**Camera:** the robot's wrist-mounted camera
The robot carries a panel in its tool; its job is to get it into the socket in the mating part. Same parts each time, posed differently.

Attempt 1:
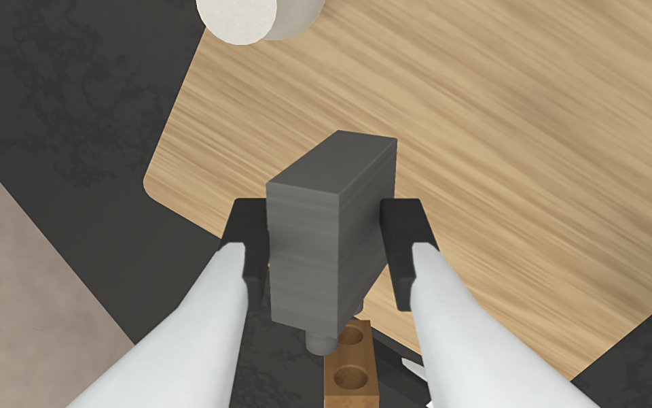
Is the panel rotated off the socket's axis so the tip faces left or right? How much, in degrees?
0 degrees
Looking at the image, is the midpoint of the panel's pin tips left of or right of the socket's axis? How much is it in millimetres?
left, 3.8 mm
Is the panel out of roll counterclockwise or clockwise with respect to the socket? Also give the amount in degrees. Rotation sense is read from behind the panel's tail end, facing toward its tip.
clockwise, 24 degrees
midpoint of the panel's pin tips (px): (335, 326)
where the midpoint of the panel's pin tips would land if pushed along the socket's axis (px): (335, 359)
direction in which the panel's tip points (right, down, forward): [0.00, 0.90, 0.43]

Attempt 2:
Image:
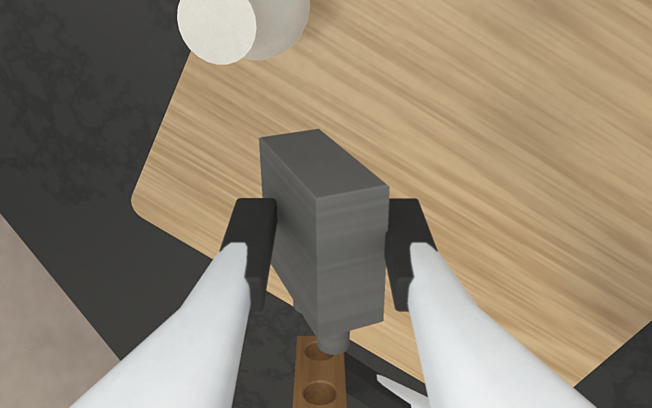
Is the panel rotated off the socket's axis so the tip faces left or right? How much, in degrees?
right, 1 degree
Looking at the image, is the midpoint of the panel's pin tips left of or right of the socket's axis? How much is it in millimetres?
right, 0.1 mm
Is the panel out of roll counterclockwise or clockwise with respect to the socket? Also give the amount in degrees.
counterclockwise, 22 degrees
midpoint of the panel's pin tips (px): (320, 325)
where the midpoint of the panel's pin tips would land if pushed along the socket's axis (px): (320, 370)
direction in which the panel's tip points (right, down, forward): [0.01, 0.89, 0.45]

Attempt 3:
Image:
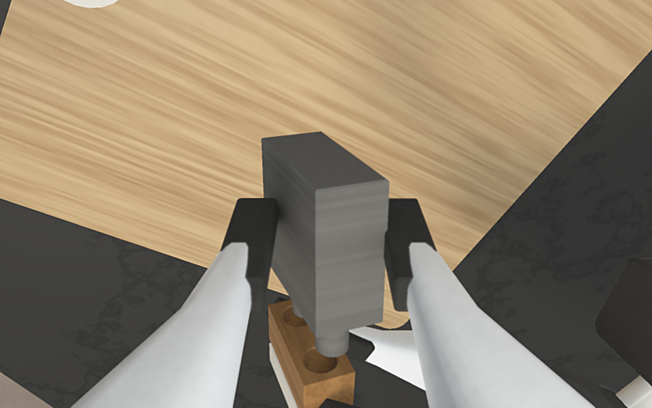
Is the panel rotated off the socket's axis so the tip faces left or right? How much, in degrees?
right, 1 degree
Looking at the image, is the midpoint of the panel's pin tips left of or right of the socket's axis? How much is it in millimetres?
right, 2.7 mm
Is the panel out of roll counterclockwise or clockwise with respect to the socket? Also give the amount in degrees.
counterclockwise, 1 degree
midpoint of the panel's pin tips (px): (319, 328)
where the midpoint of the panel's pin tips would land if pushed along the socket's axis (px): (319, 341)
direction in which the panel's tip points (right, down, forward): [0.00, 0.92, 0.40]

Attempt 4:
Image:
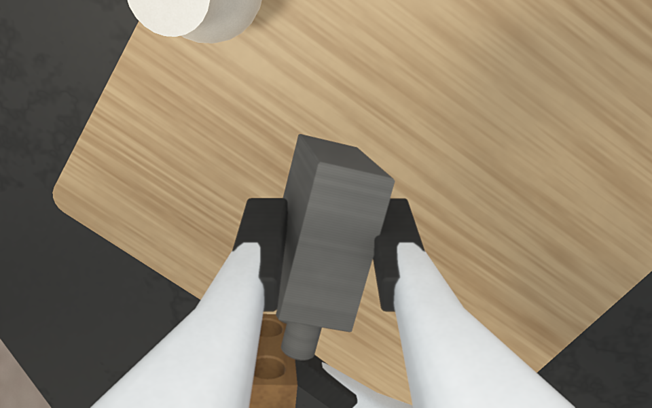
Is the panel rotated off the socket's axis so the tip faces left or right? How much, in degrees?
left, 9 degrees
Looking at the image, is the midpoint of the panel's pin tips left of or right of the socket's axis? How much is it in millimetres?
right, 6.6 mm
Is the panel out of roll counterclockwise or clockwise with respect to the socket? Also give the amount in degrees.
counterclockwise, 2 degrees
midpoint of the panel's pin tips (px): (293, 334)
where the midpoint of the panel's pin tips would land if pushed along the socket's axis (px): (292, 346)
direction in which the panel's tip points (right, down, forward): [-0.25, 0.94, 0.22]

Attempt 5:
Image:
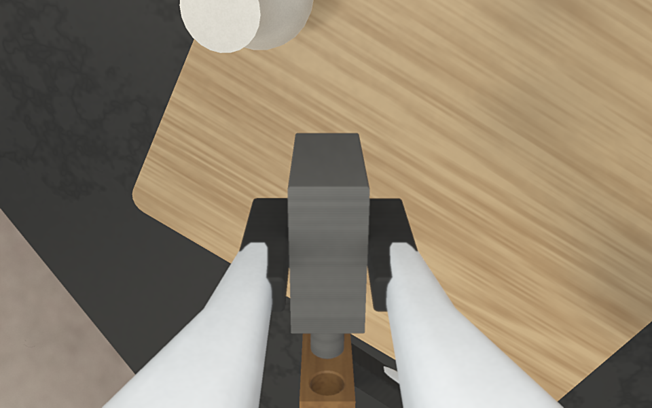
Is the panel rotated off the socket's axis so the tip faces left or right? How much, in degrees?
0 degrees
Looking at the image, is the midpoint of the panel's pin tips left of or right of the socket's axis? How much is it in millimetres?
0.0 mm
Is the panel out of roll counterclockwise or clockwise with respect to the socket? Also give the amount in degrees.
0 degrees
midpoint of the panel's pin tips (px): (327, 328)
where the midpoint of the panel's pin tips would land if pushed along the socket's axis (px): (326, 360)
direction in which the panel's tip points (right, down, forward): [0.00, 0.92, 0.40]

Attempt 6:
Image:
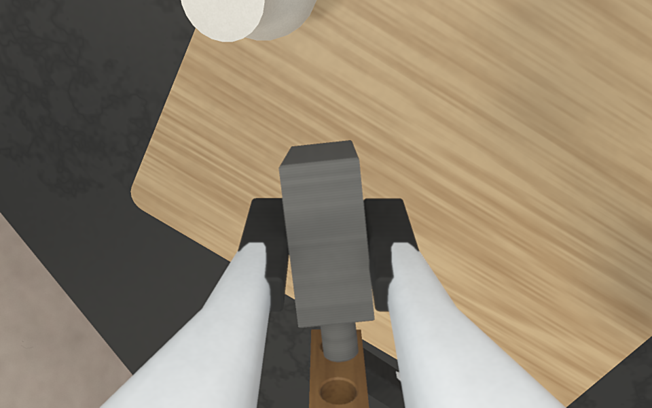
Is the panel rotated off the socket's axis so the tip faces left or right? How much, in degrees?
right, 7 degrees
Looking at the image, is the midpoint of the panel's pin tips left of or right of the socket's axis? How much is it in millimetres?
right, 0.7 mm
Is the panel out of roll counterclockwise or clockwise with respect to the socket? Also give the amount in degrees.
0 degrees
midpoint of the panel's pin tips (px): (340, 339)
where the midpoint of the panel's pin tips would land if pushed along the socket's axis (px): (340, 359)
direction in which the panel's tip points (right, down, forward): [0.11, 0.97, 0.20]

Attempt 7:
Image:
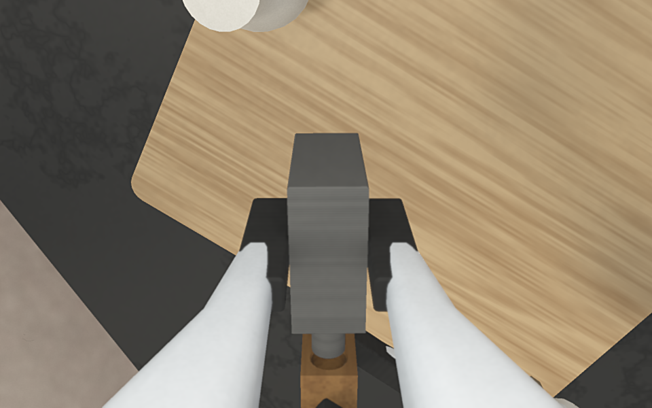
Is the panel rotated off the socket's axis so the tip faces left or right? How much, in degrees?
right, 1 degree
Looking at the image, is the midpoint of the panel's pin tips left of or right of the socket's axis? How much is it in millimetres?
left, 0.1 mm
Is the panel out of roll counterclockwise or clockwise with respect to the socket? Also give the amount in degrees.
0 degrees
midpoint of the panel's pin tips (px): (328, 328)
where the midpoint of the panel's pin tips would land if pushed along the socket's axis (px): (328, 335)
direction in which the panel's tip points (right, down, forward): [0.01, 0.92, 0.40]

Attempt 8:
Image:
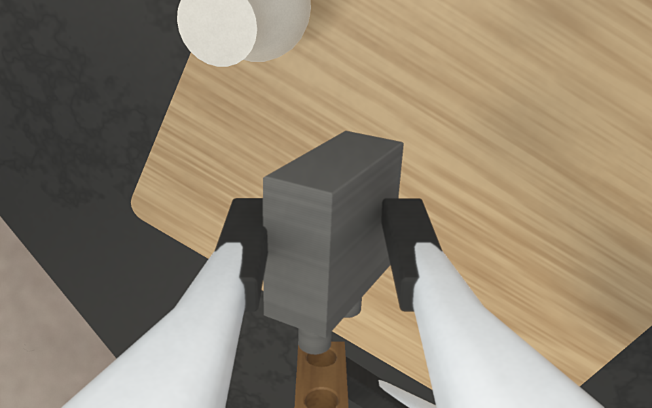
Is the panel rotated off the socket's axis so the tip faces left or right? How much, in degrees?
left, 2 degrees
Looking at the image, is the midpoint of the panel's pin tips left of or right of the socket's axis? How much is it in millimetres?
right, 2.5 mm
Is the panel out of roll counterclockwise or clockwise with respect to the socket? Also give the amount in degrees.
clockwise, 29 degrees
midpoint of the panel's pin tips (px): (331, 327)
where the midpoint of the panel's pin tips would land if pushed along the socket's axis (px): (330, 374)
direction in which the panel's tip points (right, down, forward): [-0.04, 0.91, 0.42]
